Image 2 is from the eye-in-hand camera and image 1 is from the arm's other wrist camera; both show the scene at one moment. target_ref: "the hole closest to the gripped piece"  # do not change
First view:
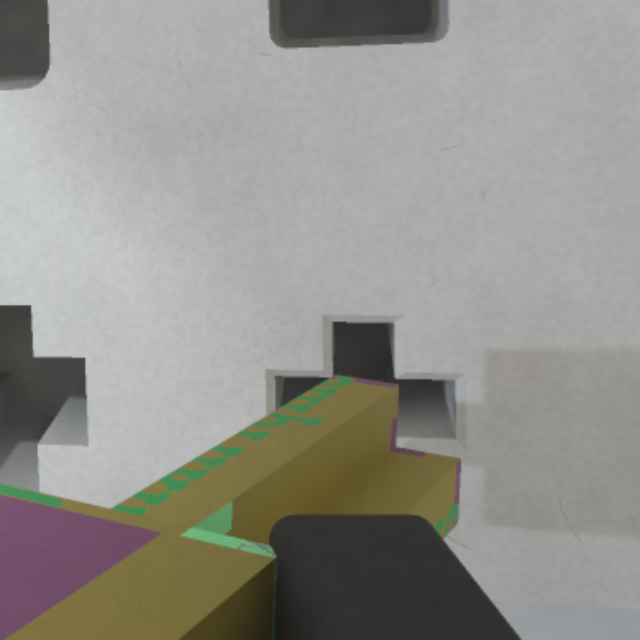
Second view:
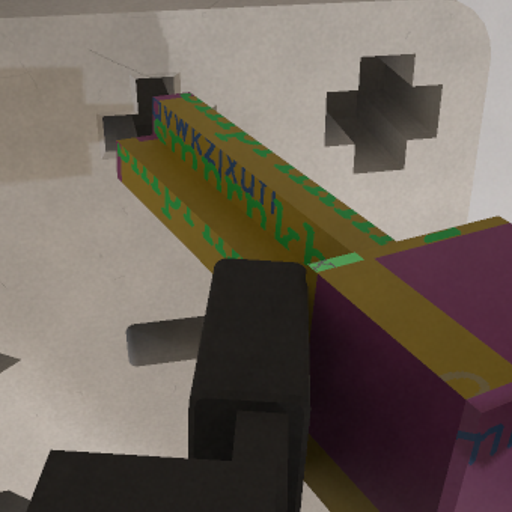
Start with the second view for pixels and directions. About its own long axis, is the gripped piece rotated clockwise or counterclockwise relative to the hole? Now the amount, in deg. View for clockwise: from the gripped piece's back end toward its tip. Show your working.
Across its tip, its midline runs from (170,202) to (171,94)
Matched to the hole, that would run from (173,201) to (168,94)
So it's rolled about 3° clockwise
So: 3° clockwise
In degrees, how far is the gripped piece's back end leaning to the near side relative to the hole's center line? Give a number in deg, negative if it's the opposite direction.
-8
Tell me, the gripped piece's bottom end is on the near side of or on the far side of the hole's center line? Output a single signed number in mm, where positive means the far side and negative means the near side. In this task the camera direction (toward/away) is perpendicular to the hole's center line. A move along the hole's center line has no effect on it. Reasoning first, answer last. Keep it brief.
The second view: tip at (170,150), hole at (158,132)
The first view: tip at (362,472), hole at (364,409)
Let g be the gap along the axis, d the offset away from the second view's camera, and s the offset to the right in the second view
s ≈ 0.9 mm
In the second view it looks 3.3 mm out along the axis: 0.36 g + 0.93 d - 0.01 s = 3.3
In the first view it looks 6.0 mm out along the axis: 0.29 g - 0.93 d + 0.21 s = 6.0
Solving: g = 14.0 mm, d = -1.9 mm
So: -1.9
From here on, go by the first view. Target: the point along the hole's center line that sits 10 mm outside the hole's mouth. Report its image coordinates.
(366,439)
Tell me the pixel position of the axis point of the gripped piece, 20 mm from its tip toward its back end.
(289,532)
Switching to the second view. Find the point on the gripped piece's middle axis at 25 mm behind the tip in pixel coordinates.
(250,218)
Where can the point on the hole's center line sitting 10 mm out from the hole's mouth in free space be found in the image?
(165,153)
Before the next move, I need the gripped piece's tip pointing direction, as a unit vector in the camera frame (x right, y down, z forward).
[-0.52, -0.50, 0.69]
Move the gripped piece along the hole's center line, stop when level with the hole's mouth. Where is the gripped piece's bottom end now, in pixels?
(160,120)
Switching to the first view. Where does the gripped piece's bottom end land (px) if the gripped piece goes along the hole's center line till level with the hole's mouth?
(360,428)
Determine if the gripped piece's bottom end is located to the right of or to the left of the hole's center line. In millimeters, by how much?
0.5 mm left
